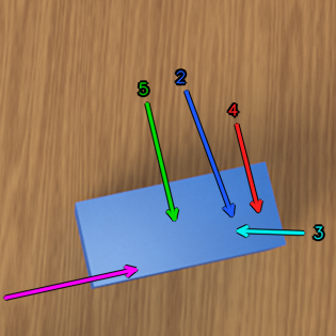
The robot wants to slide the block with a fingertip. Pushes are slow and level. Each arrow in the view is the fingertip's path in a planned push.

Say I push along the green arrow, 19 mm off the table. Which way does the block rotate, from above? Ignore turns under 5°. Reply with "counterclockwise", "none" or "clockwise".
none
